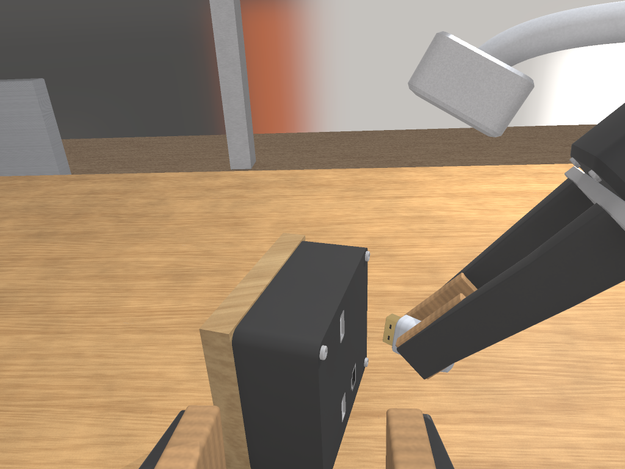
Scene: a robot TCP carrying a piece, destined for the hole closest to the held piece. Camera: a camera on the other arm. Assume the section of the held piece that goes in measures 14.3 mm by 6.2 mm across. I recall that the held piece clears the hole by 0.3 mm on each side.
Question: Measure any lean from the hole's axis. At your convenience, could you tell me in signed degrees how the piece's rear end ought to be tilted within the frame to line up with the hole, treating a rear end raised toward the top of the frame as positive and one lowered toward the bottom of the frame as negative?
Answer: +14°

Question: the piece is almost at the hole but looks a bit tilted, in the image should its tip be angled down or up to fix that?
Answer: its tip should be angled down.

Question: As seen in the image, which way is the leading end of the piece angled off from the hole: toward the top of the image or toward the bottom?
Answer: top

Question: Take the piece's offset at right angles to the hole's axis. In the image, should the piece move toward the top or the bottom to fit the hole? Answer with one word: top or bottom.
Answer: bottom

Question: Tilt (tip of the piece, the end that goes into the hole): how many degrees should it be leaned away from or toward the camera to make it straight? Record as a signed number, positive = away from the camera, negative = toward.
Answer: -16°

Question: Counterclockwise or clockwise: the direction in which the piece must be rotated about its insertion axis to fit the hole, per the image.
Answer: counterclockwise

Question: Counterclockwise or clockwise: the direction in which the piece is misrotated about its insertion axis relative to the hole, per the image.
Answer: clockwise

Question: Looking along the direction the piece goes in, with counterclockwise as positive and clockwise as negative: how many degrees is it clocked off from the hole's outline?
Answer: -9°
